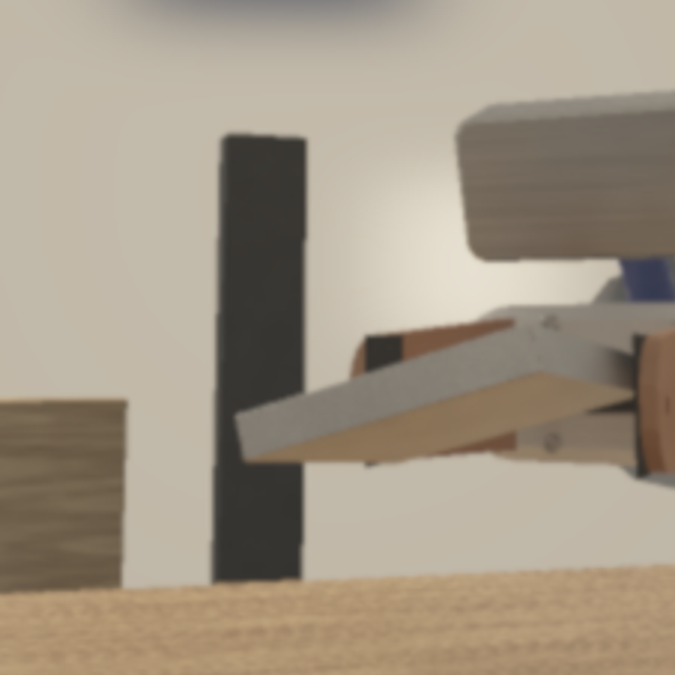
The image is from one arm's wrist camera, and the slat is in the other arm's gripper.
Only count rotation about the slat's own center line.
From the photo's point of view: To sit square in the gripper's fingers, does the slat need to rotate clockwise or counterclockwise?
Clockwise
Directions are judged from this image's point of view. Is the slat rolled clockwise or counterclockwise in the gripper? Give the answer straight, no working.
Counterclockwise
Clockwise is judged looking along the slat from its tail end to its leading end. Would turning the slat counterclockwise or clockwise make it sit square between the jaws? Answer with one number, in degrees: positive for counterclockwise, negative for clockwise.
16
